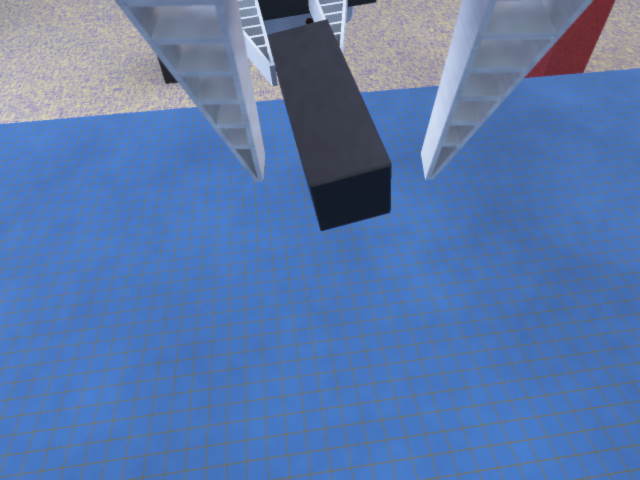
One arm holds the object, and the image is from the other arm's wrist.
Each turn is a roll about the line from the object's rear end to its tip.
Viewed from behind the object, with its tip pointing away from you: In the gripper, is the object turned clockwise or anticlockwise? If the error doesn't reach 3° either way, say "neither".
Clockwise

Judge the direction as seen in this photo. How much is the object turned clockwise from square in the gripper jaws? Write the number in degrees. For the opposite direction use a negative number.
-5

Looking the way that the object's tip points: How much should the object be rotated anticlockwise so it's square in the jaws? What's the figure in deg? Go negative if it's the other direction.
5
